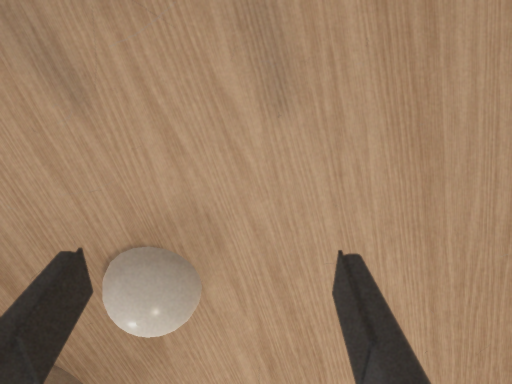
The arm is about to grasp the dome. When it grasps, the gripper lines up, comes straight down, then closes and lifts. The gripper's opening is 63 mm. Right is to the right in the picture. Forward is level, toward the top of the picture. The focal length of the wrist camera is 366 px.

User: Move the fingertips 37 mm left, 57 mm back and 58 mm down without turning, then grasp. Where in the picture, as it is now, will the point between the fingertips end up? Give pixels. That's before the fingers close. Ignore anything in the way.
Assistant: (151, 284)

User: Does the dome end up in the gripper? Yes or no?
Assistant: Yes

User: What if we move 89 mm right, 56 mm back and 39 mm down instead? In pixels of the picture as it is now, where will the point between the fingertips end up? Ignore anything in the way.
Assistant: (439, 313)

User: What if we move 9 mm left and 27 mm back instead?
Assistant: (185, 343)
